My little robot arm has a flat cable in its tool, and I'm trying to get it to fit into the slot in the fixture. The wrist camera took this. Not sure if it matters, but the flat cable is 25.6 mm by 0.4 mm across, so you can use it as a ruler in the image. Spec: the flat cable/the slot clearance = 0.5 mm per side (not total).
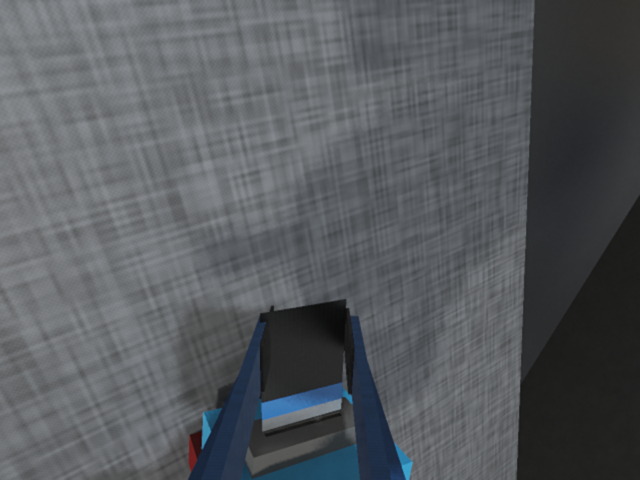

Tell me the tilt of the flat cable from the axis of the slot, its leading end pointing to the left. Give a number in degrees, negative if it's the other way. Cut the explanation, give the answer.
-5
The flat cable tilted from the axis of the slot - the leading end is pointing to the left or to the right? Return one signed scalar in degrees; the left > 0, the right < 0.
-5
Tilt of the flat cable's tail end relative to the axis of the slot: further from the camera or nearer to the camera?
Nearer
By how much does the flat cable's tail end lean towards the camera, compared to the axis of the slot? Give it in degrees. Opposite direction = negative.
4
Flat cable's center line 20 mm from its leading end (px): (304, 363)
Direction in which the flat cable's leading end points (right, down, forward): [-0.03, 0.95, 0.30]
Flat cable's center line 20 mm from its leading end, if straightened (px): (309, 360)
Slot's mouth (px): (305, 423)
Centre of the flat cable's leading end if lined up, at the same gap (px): (306, 412)
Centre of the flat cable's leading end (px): (303, 419)
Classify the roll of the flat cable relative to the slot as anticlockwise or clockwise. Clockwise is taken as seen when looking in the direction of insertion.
Clockwise
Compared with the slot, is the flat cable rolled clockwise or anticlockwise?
Clockwise
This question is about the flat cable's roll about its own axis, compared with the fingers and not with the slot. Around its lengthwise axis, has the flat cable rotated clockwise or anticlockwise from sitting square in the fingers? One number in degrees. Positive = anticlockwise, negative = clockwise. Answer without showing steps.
24
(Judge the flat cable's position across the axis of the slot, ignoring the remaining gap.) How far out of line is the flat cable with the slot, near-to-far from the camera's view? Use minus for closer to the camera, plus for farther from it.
-3.4 mm
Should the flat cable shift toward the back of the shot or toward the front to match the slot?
Toward the back
